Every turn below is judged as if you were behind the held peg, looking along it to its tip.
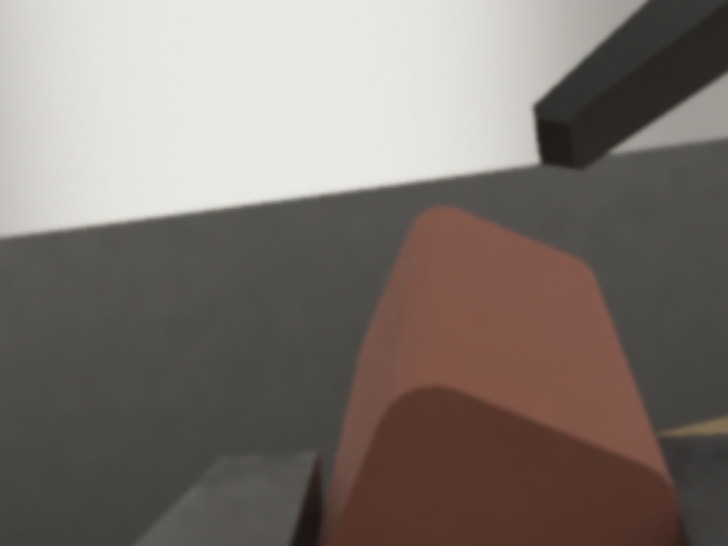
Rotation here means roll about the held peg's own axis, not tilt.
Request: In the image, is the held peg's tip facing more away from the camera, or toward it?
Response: away
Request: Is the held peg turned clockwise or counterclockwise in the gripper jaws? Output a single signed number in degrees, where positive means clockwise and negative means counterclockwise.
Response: 25
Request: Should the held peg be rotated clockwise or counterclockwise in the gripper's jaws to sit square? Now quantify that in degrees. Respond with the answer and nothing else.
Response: 25 degrees counterclockwise
